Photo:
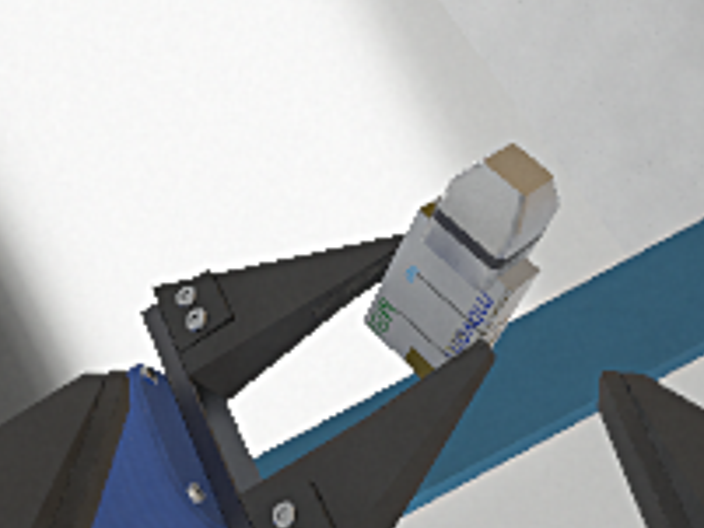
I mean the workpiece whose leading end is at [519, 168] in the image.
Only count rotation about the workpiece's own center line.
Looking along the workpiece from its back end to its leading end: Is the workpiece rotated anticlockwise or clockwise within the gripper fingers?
clockwise
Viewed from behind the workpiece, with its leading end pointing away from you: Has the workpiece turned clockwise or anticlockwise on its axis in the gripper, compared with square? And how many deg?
clockwise, 22 deg
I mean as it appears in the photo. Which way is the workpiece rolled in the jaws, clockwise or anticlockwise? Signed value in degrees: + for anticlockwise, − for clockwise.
22
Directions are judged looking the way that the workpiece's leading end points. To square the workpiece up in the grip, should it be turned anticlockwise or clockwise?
anticlockwise
